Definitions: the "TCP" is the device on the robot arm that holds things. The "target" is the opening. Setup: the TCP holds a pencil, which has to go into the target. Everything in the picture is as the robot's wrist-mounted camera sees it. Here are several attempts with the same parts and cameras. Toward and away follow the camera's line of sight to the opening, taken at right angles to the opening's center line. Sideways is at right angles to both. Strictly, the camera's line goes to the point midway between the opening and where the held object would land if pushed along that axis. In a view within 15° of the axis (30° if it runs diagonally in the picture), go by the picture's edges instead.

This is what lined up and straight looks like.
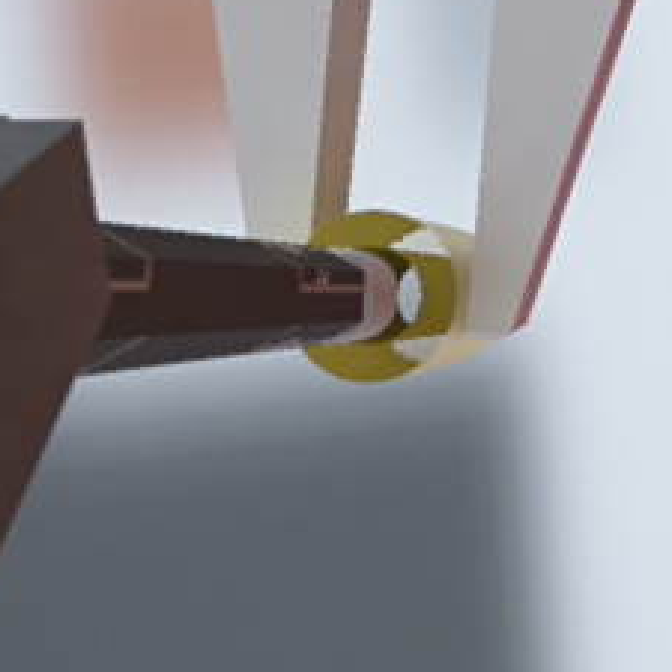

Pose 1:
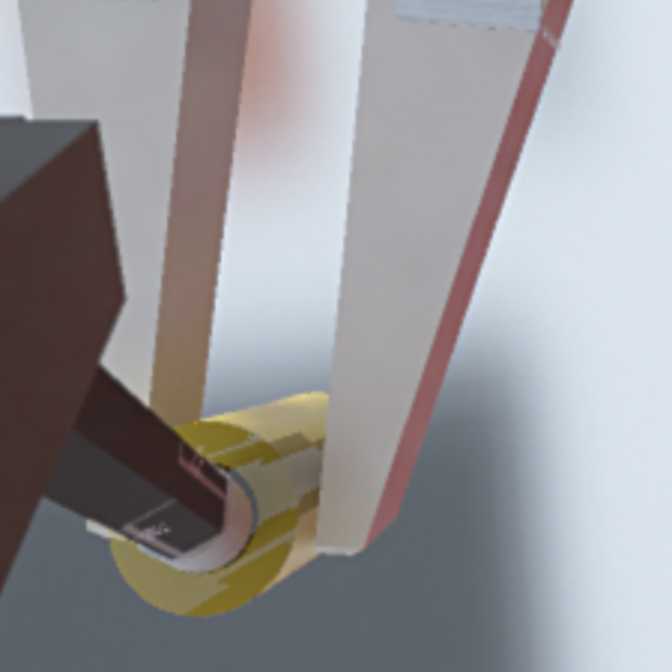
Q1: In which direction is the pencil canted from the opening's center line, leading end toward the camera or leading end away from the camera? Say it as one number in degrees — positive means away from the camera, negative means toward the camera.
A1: +13.8
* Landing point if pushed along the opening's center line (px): (209, 522)

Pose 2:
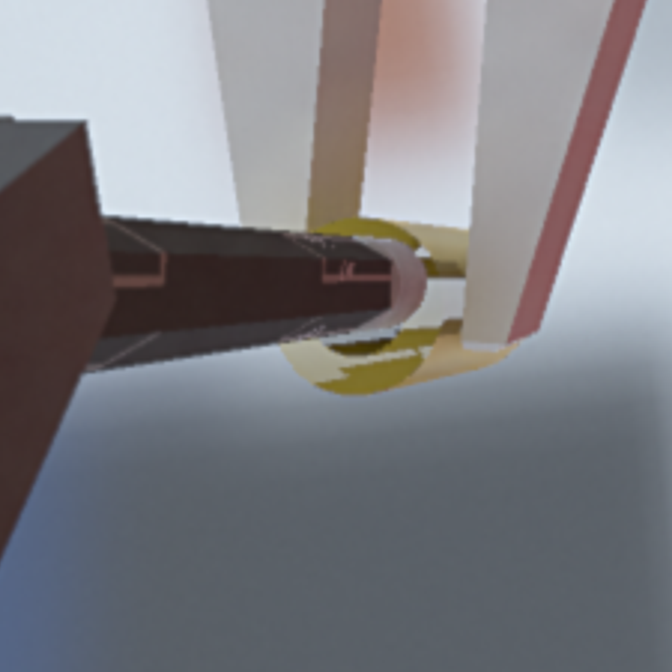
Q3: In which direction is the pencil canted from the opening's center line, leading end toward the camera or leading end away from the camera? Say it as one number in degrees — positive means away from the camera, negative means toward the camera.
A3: +4.7
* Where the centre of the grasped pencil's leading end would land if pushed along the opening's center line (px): (390, 283)

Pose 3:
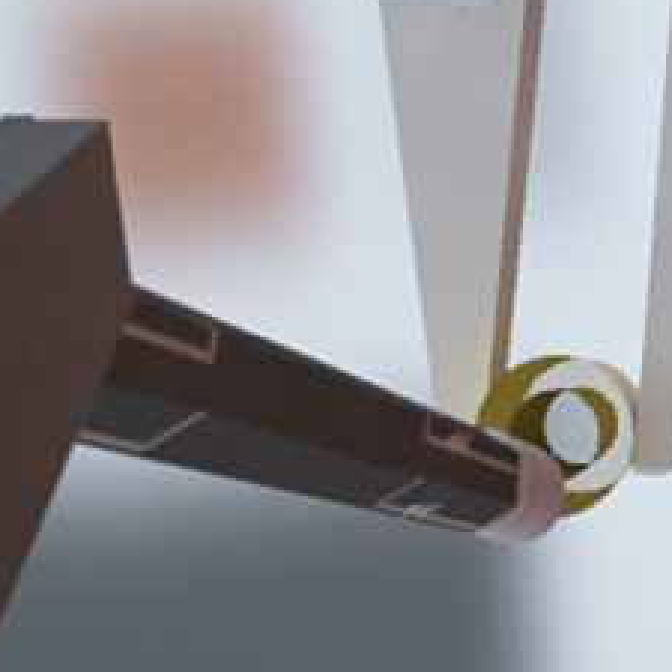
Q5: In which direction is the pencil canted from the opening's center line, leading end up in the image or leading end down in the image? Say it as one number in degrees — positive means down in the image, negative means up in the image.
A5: +10.0
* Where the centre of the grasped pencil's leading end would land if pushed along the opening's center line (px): (552, 476)

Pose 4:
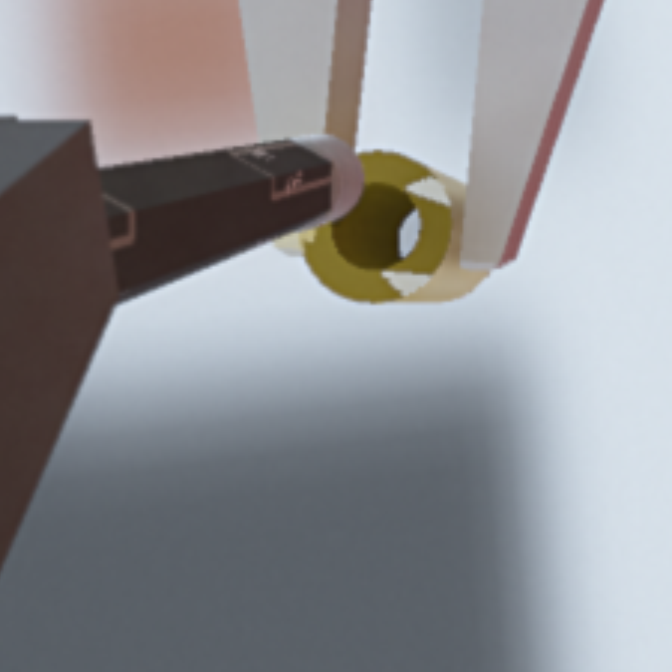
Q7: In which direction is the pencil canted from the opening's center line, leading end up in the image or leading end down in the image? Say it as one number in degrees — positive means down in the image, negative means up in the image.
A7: -8.5
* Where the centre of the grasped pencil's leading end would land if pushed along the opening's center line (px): (375, 194)

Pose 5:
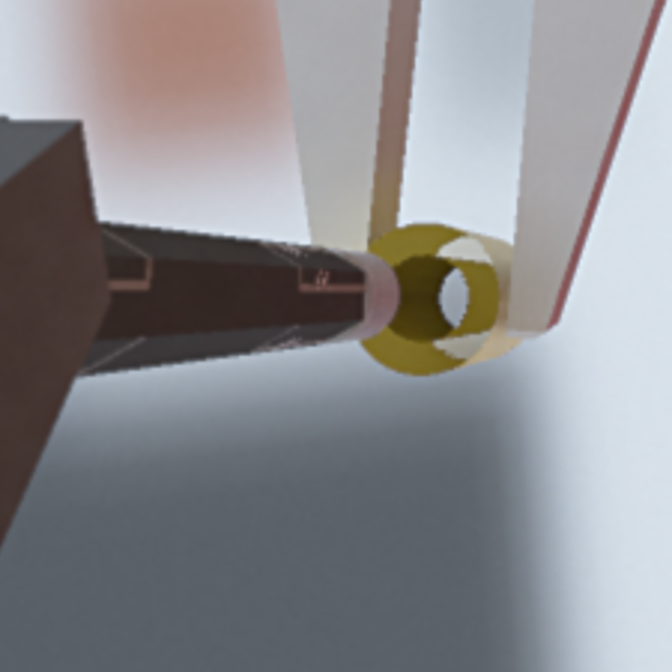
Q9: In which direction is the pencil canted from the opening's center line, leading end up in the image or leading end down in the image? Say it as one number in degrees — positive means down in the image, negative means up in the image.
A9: 0.0
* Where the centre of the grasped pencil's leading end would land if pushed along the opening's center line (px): (411, 295)
